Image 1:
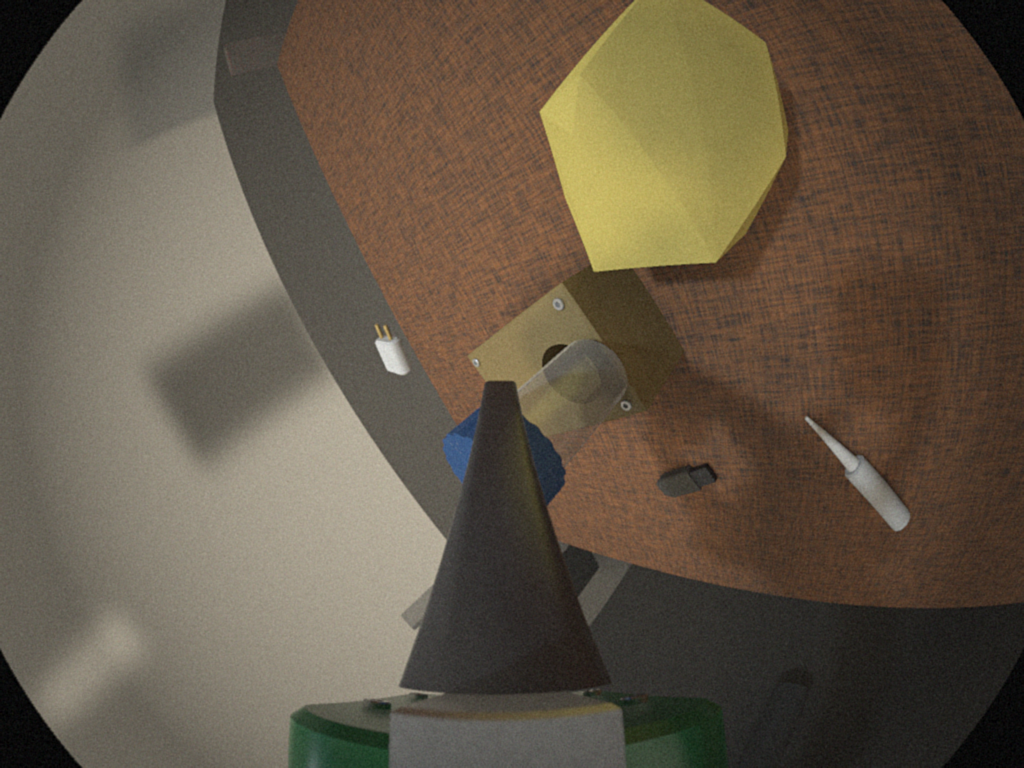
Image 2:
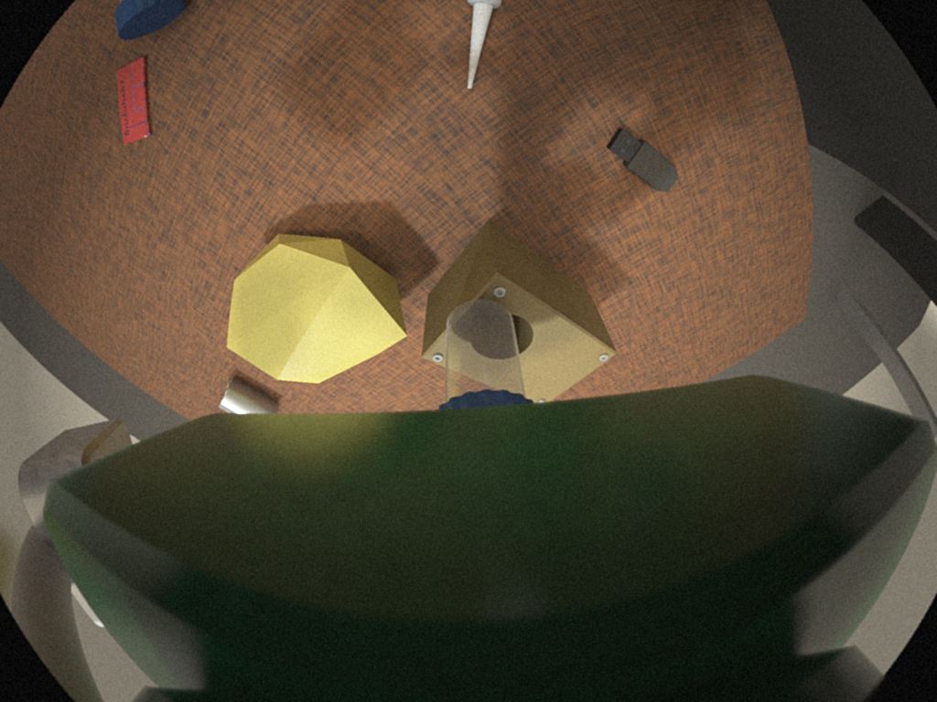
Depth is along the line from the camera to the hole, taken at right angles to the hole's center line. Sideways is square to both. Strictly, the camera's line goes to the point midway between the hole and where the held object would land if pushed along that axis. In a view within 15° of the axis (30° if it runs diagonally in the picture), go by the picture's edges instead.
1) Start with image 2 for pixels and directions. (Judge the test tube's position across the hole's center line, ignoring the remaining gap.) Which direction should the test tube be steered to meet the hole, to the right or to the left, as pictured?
It should be steered to the right.
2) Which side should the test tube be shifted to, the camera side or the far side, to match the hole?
The far side, 10.7 mm.
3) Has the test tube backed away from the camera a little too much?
No
